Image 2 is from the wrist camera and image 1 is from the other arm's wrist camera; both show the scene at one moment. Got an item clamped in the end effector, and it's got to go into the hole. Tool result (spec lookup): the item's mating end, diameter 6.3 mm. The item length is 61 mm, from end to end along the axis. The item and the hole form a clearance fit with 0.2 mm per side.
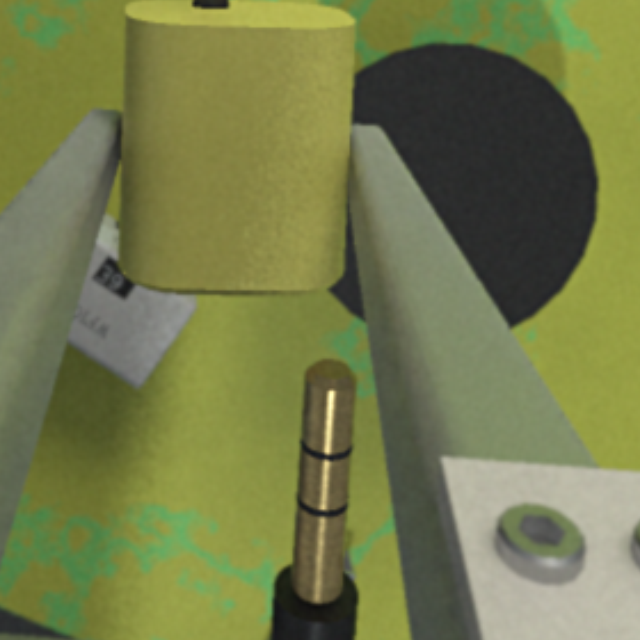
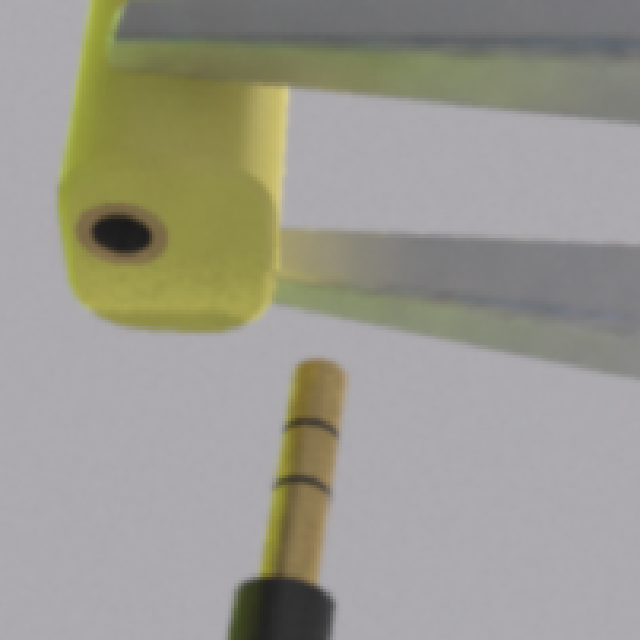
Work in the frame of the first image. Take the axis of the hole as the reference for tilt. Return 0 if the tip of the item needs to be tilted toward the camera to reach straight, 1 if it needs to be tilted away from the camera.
1
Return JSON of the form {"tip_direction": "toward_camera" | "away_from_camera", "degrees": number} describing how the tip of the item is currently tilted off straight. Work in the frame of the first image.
{"tip_direction": "toward_camera", "degrees": 5}
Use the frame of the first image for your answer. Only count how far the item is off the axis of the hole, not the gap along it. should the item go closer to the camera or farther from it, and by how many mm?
farther from the camera, 21 mm
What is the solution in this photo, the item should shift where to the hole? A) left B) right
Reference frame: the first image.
A
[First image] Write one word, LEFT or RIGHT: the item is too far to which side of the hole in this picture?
RIGHT
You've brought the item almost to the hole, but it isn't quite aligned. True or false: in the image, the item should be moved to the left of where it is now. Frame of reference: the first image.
True
